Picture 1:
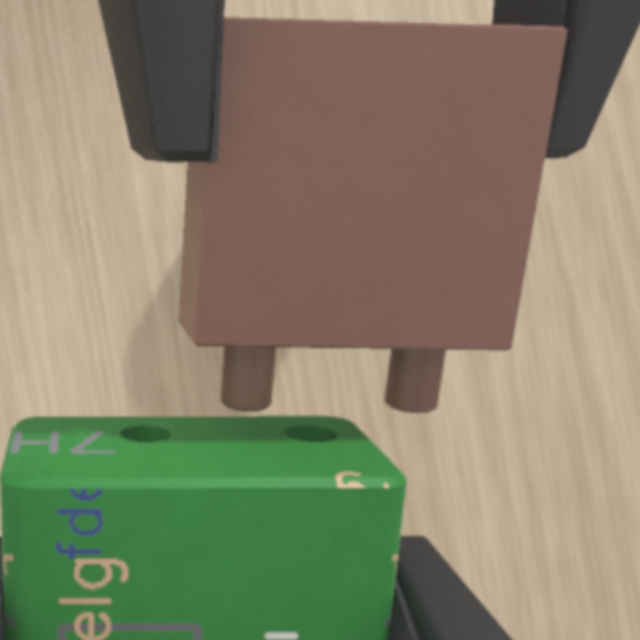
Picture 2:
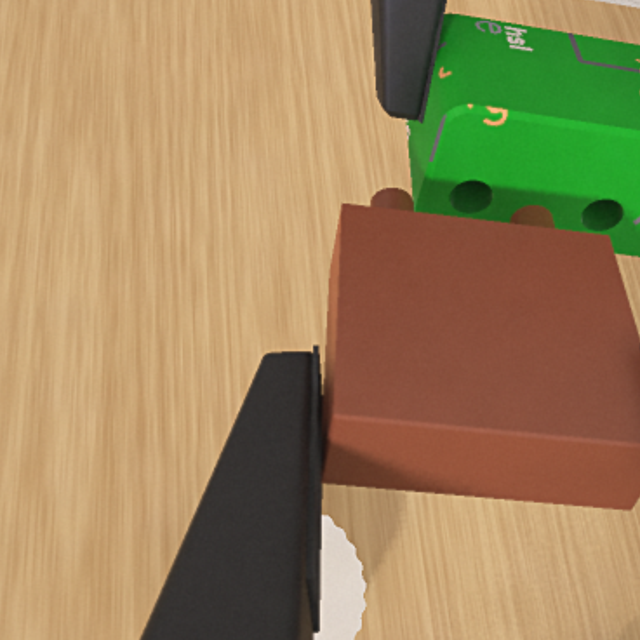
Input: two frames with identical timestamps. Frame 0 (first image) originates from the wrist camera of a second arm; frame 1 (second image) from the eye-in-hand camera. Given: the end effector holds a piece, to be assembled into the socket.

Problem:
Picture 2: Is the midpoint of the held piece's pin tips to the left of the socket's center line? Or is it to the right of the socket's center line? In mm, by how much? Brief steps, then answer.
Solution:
Leading end at [461, 210], socket at [537, 206]
Gap along the axis ≈ 4.4 mm
Pushed straight in, it lands at [459, 194]
Its miss has a component of 74.2 px to the left
Scale that way ≈ 5.58 px/mm
Offset = 74.2 / 5.58 = 13.3 mm
So: 13.3 mm left
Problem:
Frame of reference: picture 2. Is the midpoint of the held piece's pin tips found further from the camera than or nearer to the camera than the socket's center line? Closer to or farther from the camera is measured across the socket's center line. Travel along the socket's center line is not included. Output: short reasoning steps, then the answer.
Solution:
Picture 2: leading end at [461, 210], socket at [537, 206]
Picture 1: leading end at [328, 406], socket at [227, 433]
Let g be the gap along the axis, d the offset away from picture 2's camera, and s the offset to the right in picture 2
s ≈ -13.3 mm
In picture 2 it looks -2.4 mm out along the axis: 0.67 g + 0.74 d + 0.04 s = -2.4
In picture 1 it looks 5.0 mm out along the axis: 0.95 g + 0.26 d - 0.19 s = 5.0
Solving: g = 4.4 mm, d = -6.5 mm
So: Nearer
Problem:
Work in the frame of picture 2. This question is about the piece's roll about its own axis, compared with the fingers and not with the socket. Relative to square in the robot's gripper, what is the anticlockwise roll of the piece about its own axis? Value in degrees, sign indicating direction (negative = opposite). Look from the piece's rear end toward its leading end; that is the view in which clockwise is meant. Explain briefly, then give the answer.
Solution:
Across its leading end, its midline runs from [370, 199] to [550, 221]
Square in the fingers, that would run from [369, 212] to [553, 209]
So it's rolled about 10° clockwise
So: -10
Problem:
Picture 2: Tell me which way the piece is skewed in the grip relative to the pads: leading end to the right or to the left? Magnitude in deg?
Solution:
2° right
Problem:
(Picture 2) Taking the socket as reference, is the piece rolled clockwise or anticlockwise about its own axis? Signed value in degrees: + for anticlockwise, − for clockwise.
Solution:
2
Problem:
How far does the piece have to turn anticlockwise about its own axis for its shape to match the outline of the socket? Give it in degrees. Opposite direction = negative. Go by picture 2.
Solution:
-2
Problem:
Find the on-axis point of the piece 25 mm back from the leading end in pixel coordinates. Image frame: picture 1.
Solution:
[346, 237]
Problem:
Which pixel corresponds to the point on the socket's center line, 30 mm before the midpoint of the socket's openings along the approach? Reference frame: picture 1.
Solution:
[238, 232]
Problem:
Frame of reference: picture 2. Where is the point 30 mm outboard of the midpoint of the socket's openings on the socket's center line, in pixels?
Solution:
[568, 330]
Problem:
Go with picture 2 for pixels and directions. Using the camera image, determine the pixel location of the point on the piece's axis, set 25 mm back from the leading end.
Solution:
[474, 315]
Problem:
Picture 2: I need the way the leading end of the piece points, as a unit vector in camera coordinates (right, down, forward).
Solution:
[0.00, -0.65, 0.76]
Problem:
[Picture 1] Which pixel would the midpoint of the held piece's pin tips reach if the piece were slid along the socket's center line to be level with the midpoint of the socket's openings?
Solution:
[325, 433]
